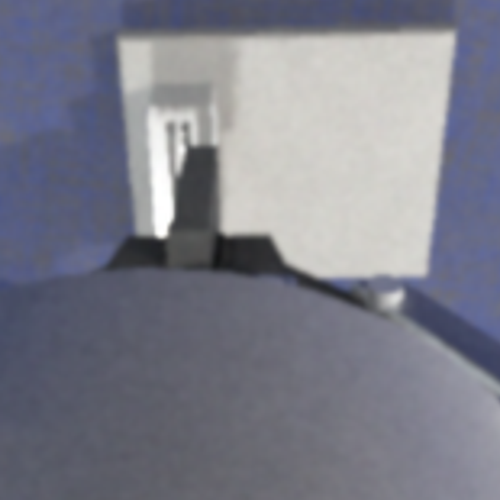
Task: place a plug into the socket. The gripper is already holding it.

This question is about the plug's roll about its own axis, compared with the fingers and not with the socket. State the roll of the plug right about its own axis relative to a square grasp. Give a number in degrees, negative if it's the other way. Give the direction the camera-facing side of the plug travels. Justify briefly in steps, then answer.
Across its leading end, its midline runs from [189, 212] to [220, 212]
Square in the fingers, that would run from [189, 212] to [220, 212]
So it's rolled about 0°
Answer: 0
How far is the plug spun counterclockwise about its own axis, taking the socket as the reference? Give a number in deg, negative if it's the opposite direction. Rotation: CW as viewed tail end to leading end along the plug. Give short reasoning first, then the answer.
Across its leading end, its midline runs from [189, 212] to [220, 212]
Matched to the socket, that would run from [189, 212] to [220, 212]
So it's rolled about 0°
Answer: 0
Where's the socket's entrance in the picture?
[184, 188]
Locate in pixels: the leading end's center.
[205, 212]
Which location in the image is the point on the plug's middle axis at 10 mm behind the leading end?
[200, 245]
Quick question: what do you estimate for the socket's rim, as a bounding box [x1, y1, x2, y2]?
[164, 121, 202, 250]
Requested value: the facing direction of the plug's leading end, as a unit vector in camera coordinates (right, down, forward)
[0.04, -0.56, 0.83]
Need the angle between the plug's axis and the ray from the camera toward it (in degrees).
34
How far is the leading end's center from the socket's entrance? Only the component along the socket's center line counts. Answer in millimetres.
11.6 mm
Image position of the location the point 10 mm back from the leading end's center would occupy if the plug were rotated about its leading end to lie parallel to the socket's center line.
[202, 241]
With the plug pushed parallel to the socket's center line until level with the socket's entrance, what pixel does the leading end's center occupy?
[207, 182]
